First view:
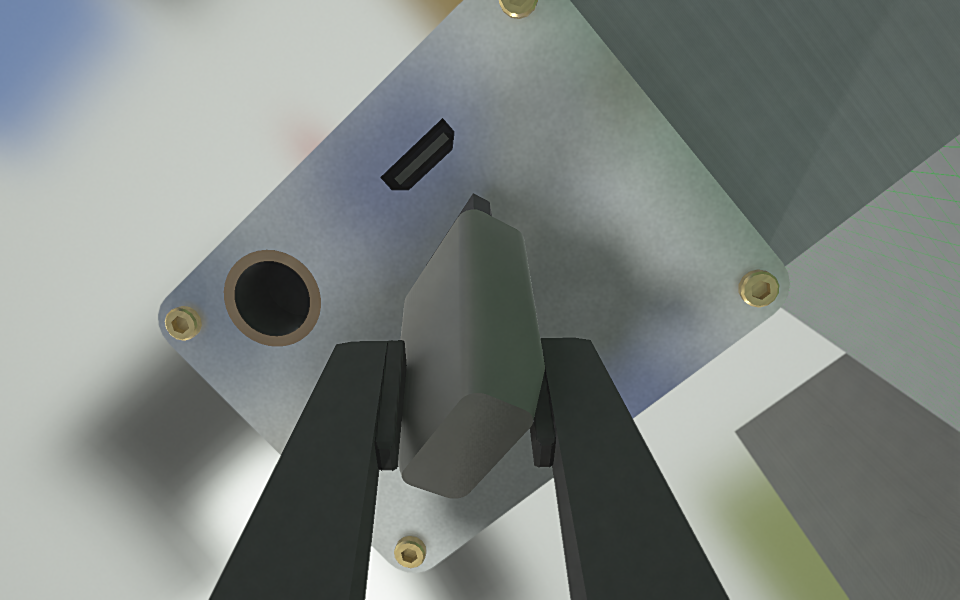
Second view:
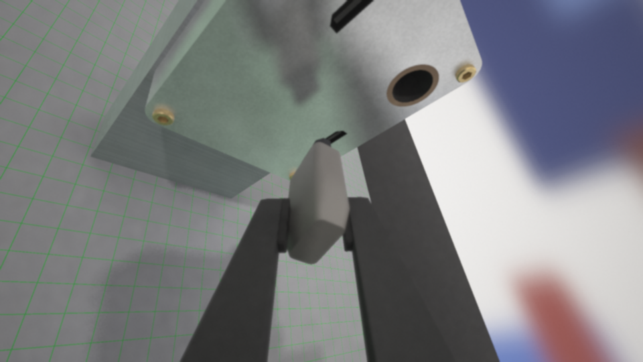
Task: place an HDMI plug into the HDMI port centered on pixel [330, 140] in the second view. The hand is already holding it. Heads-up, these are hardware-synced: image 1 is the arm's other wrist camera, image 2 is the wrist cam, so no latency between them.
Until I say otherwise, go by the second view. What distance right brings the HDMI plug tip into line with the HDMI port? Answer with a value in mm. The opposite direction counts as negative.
6.7
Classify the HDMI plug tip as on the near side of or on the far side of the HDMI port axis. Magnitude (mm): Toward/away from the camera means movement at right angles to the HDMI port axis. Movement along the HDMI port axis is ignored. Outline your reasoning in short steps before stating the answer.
Tip at (314,153), HDMI port at (330,140)
Gap along the axis ≈ 13.7 mm
Pushed straight in, it lands at (309,123)
Its miss has a component of 19.5 px to the near side
Scale that way ≈ 1.68 px/mm
Offset = 19.5 / 1.68 = 11.6 mm
So: near side, 11.6 mm
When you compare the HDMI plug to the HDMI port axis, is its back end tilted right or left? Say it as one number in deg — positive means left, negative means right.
3
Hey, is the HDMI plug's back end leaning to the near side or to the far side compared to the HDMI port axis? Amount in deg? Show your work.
If it were straight, the HDMI plug would be seen about 54° from end-on
It's seen about 31° from end-on
Its back end leans 54 - 31 = 23° to the near side, so its tip points to the far side
So: near side, 23°
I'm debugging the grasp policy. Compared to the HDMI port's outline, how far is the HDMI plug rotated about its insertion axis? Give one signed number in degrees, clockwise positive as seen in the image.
-17°
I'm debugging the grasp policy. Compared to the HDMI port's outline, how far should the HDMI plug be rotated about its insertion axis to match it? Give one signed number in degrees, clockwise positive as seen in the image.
17°
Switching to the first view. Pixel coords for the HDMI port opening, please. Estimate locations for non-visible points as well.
(420,159)
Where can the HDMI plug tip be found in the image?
(461,236)
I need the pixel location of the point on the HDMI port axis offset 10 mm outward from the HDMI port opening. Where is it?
(409,161)
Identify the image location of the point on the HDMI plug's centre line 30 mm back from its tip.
(464,379)
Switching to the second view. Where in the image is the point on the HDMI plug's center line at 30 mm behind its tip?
(315,214)
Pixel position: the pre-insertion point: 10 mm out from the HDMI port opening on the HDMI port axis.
(334,160)
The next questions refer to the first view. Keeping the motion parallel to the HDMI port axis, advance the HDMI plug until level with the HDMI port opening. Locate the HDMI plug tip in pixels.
(470,224)
